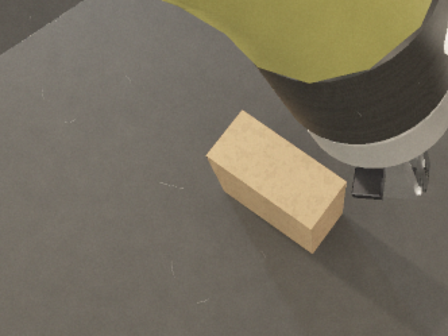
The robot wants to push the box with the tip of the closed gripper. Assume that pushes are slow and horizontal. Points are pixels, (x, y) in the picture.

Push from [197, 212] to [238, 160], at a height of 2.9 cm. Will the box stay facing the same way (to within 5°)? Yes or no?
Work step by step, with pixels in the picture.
In the picture, it goes mostly up.
The center of mass is at [279, 186]. Projected to the push's height, it's at [280, 190].
The push's line passes left of the center of mass.
Pushing up, left of the center of mass, turns it clockwise.
Answer: No
